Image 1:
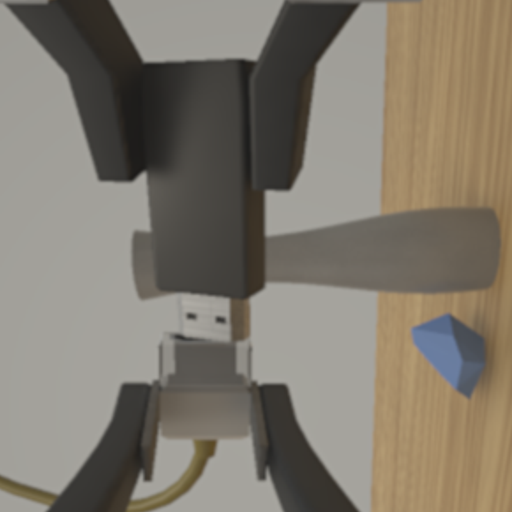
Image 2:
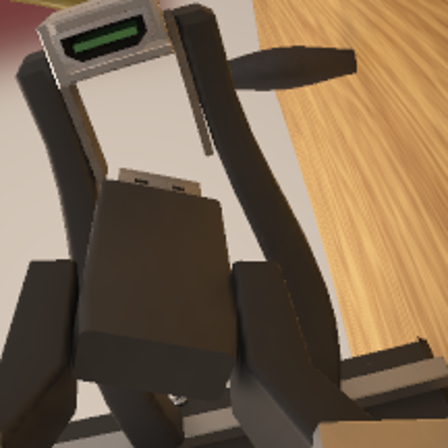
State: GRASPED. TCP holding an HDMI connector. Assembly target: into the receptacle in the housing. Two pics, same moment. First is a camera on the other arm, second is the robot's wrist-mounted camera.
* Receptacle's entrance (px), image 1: (205, 338)
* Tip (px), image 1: (212, 336)
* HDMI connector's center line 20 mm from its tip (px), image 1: (207, 229)
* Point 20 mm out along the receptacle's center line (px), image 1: (205, 250)
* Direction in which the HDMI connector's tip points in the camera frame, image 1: [0.01, 0.91, 0.42]
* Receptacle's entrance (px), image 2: (105, 40)
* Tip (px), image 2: (157, 185)
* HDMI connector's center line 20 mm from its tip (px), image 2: (156, 246)
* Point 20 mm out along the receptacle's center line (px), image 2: (97, 62)
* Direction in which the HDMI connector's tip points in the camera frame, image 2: [0.06, -0.65, 0.75]
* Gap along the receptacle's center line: 7.3 mm
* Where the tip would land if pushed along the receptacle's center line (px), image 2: (156, 170)
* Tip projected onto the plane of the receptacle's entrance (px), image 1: (212, 372)
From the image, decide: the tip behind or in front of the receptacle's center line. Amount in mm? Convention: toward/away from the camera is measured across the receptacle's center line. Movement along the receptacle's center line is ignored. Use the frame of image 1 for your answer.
25.9 mm in front
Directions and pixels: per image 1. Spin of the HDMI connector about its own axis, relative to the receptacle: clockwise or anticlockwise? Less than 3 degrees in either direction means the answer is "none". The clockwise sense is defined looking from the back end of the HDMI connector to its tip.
Clockwise
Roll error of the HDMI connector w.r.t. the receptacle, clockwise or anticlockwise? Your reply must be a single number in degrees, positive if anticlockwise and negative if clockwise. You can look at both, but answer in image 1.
-28
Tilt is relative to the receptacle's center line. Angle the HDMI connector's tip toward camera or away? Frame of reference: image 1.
toward
